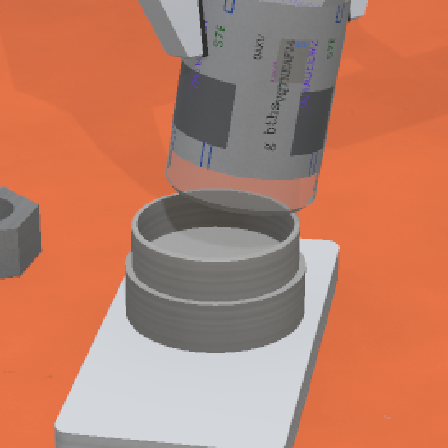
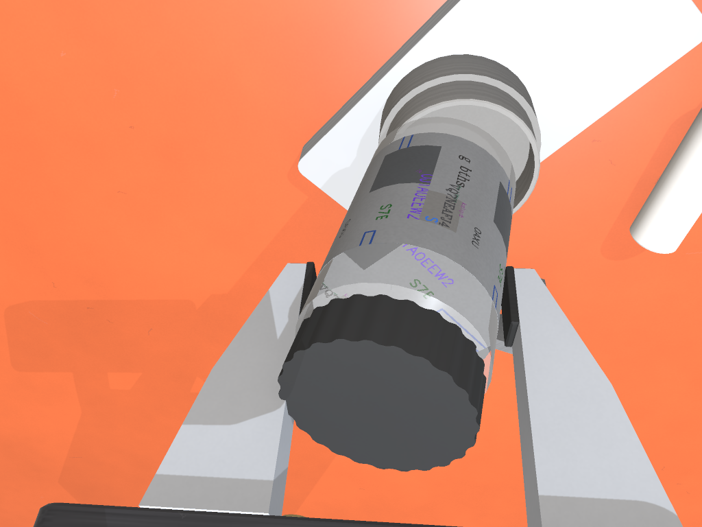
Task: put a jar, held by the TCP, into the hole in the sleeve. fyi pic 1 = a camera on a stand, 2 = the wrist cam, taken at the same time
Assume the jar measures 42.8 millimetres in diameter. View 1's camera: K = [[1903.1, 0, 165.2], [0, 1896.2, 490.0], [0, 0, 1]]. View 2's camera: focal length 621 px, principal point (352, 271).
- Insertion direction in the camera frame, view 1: [0.01, 0.84, 0.55]
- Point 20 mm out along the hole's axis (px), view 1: (215, 157)
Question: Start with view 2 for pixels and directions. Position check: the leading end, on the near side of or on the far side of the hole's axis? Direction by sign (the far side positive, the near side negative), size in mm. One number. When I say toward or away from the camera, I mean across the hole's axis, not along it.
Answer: -3.7
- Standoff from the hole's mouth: 9.3 mm
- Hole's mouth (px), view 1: (215, 222)
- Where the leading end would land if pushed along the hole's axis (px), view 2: (441, 163)
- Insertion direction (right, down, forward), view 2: [0.08, -0.65, 0.75]
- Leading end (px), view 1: (239, 191)
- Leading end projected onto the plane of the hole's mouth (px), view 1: (238, 221)
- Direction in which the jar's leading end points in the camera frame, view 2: [0.26, -0.64, 0.72]
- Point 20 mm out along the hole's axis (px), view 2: (463, 209)
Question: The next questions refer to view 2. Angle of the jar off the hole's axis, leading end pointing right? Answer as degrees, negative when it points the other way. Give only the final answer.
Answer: 10
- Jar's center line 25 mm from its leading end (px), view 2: (427, 230)
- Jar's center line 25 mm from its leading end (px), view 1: (253, 105)
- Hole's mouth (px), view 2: (460, 172)
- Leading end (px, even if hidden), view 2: (441, 180)
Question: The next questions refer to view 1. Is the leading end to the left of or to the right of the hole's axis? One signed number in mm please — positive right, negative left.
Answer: 6.6
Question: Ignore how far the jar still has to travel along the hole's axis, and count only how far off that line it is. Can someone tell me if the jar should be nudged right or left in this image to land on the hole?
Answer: It should be nudged left.
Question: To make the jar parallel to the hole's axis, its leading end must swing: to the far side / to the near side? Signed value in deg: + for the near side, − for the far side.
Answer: -6
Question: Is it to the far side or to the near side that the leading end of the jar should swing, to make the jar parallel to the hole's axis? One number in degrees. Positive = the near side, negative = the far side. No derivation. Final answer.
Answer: -6
